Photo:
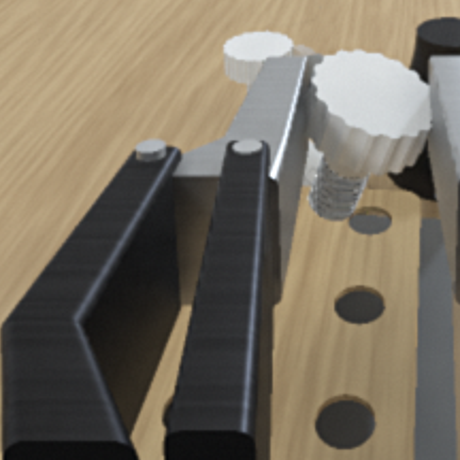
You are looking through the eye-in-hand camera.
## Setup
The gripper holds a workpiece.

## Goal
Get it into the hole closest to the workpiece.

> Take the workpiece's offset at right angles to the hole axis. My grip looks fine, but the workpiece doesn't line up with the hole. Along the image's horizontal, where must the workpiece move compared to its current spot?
To the right of it.
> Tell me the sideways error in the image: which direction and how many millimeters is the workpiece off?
Left, 7 mm
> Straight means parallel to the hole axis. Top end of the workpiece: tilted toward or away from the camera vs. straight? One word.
toward
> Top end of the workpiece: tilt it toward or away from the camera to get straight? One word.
away
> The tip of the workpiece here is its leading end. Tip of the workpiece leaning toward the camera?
No
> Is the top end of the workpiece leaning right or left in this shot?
Right.
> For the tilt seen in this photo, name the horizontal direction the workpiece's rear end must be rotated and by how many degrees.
Left, 17°
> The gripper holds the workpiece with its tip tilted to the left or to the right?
The tip is tilted to the left.
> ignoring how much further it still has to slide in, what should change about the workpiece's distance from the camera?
make it closer
